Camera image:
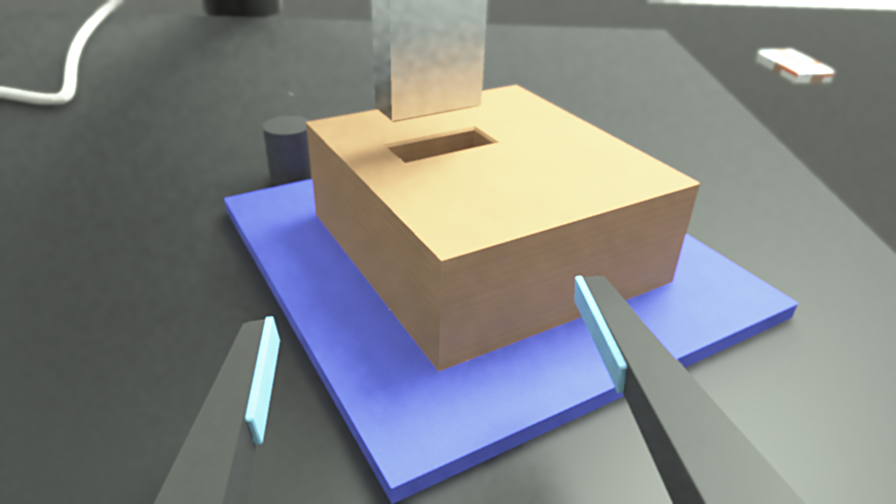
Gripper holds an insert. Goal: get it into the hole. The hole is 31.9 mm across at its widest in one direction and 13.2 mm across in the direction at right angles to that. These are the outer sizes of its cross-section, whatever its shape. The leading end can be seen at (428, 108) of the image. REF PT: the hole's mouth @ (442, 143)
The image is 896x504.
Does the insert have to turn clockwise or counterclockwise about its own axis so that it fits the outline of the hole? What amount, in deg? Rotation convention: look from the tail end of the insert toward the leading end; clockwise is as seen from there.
0°
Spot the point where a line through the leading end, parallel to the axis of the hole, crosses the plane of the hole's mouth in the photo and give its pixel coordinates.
(428, 143)
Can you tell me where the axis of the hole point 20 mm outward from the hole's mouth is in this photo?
(443, 81)
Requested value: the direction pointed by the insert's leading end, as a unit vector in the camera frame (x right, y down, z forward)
[-0.03, 0.83, 0.55]
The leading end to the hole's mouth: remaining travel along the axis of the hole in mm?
11.5 mm
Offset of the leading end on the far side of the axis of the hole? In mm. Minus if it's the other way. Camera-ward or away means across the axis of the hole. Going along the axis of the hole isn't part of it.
-0.3
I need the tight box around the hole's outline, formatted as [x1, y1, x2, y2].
[386, 127, 495, 161]
